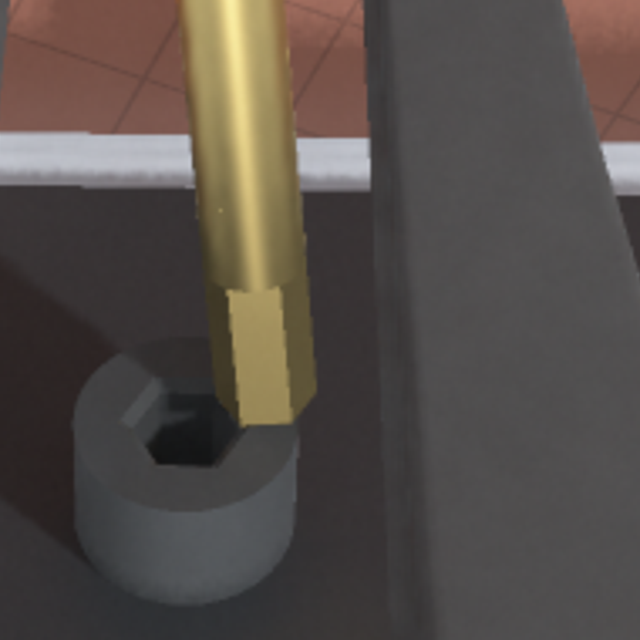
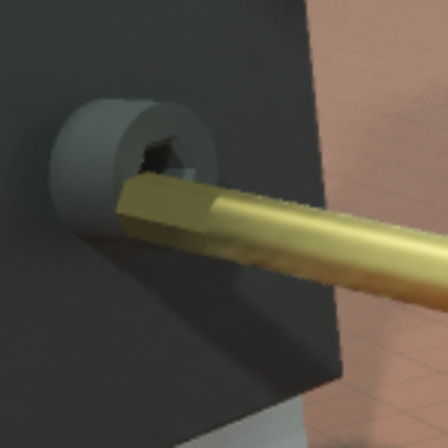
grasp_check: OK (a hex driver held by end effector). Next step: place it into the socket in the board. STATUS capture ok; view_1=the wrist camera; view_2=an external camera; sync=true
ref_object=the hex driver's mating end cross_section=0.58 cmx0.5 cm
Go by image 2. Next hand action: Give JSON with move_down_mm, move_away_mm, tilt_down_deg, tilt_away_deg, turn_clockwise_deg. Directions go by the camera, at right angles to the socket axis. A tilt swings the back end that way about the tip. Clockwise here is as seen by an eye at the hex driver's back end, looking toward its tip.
{"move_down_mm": -2.5, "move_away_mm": 4.1, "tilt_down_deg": -6, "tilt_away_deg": -7, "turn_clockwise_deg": 0}
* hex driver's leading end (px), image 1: [266, 399]
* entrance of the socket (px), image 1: [185, 421]
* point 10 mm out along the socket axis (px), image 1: [186, 298]
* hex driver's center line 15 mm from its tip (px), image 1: [247, 186]
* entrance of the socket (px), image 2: [166, 176]
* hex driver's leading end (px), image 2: [134, 203]
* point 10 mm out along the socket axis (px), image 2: [250, 183]
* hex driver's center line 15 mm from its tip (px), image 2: [275, 235]
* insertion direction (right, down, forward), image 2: [-0.71, -0.10, 0.69]
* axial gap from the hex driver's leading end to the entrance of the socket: 0.6 mm
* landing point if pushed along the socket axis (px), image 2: [129, 202]
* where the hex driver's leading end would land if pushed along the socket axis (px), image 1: [266, 405]

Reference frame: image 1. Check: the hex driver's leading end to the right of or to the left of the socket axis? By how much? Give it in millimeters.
4.6 mm right

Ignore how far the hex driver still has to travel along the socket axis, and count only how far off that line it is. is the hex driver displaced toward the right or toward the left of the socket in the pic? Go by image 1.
toward the right
